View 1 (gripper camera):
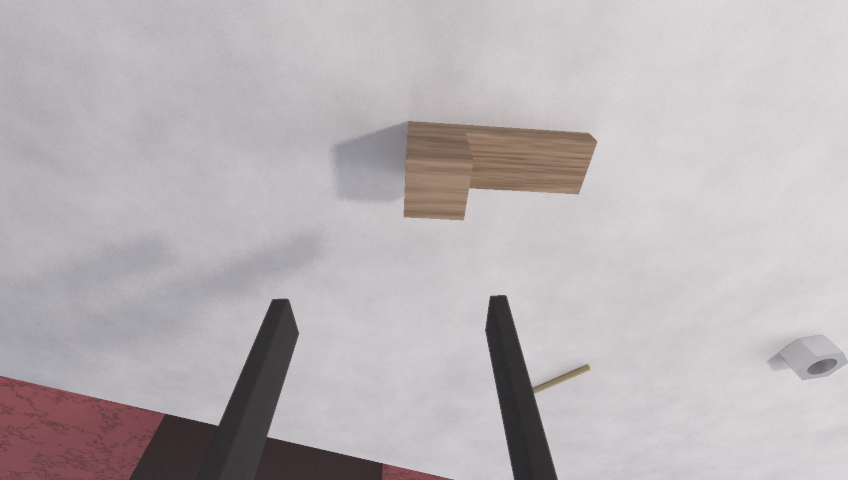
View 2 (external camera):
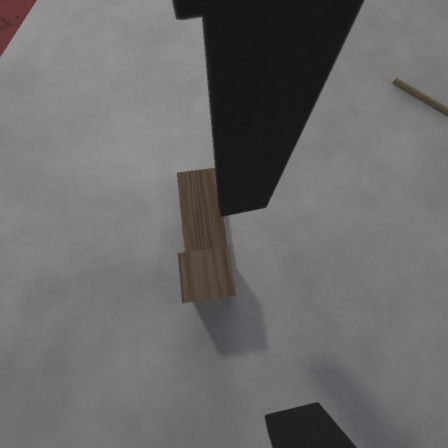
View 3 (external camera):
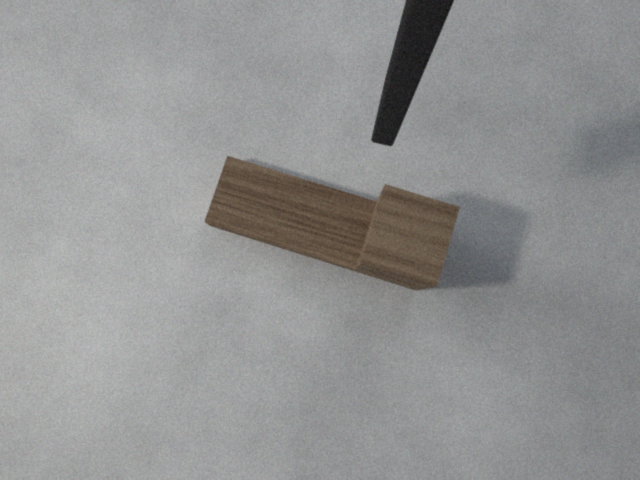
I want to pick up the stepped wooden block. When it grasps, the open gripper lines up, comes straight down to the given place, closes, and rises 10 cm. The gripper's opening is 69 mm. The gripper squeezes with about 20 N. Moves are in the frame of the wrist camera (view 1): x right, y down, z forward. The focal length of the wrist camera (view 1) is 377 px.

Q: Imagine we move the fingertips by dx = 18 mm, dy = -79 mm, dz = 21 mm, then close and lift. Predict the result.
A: The fingers miss it, and close on air.
